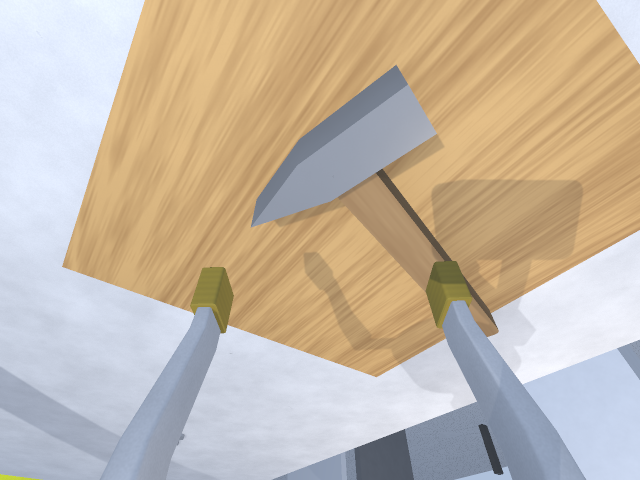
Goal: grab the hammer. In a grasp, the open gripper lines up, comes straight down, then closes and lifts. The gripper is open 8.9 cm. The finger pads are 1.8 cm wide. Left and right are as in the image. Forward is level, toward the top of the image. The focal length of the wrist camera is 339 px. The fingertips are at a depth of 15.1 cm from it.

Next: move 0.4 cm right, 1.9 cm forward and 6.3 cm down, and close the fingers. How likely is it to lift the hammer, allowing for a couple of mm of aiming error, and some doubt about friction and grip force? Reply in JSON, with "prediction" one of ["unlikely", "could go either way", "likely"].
{"prediction": "could go either way"}
